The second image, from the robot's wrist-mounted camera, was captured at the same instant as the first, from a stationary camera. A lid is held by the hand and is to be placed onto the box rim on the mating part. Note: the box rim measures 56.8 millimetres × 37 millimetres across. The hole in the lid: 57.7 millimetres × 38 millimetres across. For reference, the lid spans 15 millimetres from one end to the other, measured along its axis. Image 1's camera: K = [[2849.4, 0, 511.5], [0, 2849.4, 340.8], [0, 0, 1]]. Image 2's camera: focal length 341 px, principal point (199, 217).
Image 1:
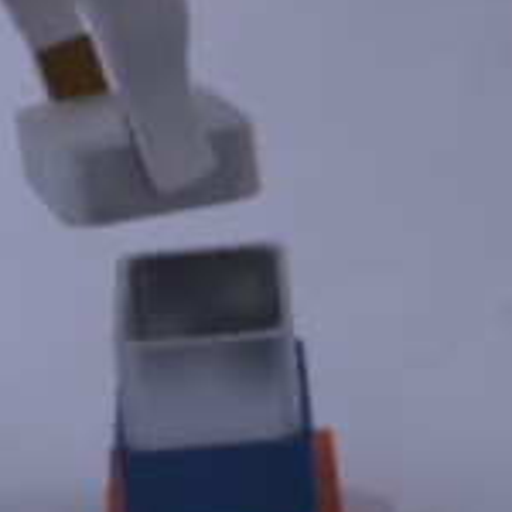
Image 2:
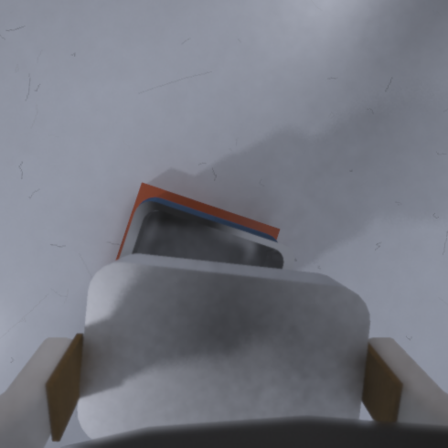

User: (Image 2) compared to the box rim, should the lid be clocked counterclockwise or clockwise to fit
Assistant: clockwise

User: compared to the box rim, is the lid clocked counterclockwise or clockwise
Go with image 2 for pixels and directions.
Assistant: counterclockwise

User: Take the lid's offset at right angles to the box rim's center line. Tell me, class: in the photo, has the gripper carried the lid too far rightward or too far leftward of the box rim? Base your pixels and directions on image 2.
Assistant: It has carried it too far rightward.

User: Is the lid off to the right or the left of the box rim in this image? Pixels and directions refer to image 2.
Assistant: The right

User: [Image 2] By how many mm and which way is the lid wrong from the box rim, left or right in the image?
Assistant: 2.1 mm right

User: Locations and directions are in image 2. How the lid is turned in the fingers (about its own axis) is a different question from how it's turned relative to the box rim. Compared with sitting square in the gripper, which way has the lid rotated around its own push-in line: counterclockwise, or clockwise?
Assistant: It has rotated clockwise, by 5.7 degrees.

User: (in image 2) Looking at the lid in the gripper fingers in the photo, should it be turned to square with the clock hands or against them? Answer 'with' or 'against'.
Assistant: against

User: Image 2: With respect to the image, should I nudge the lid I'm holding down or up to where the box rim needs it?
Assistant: up

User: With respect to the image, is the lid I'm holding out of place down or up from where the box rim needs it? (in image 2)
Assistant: down

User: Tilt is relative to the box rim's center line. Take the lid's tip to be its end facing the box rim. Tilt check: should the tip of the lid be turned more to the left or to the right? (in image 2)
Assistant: left
